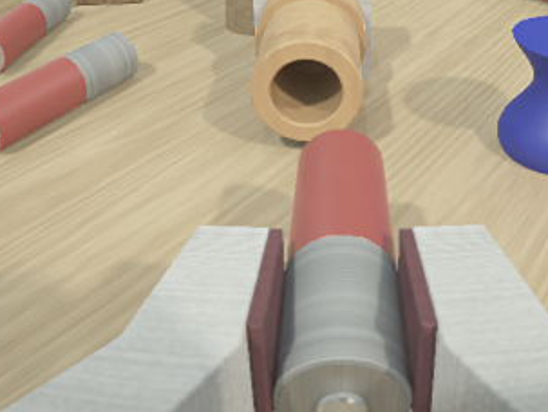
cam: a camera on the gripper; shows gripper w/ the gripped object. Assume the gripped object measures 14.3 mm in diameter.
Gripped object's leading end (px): (340, 166)
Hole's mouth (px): (306, 93)
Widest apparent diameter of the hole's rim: 73 px
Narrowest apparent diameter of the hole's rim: 64 px
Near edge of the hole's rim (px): (307, 60)
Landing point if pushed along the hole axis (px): (339, 79)
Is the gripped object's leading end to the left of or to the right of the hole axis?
Right
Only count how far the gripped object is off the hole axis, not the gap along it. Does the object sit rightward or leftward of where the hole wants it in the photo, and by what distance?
Rightward, 7.0 mm
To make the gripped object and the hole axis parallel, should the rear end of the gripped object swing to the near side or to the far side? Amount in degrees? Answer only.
Far side, 4.2°
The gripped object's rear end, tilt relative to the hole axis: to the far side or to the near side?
Near side
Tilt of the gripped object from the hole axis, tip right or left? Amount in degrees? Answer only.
Right, 0.6°
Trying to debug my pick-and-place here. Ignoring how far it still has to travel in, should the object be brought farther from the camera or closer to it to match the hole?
Farther
